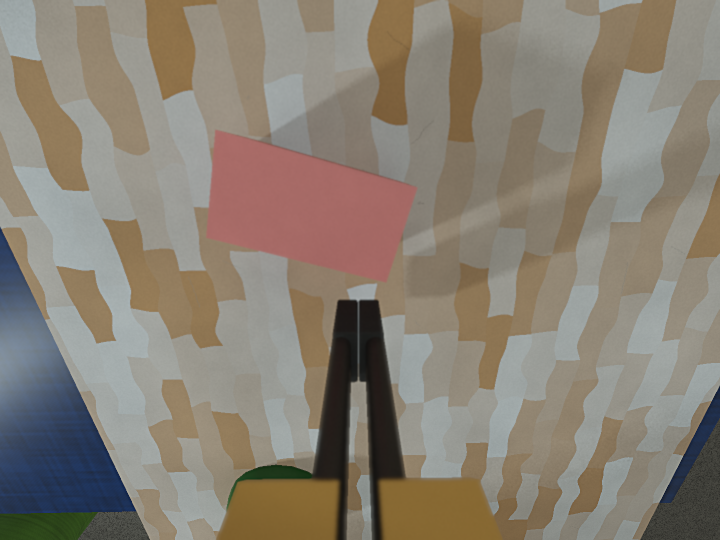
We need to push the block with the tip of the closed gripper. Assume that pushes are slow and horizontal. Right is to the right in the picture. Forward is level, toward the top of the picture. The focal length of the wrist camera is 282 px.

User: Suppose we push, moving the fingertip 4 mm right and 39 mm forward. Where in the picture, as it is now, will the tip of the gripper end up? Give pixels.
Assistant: (370, 222)

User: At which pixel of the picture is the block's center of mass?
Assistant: (316, 205)

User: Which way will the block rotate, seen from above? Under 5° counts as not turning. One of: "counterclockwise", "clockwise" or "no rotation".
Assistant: counterclockwise

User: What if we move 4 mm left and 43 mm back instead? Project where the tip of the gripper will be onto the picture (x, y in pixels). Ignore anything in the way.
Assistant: (349, 404)
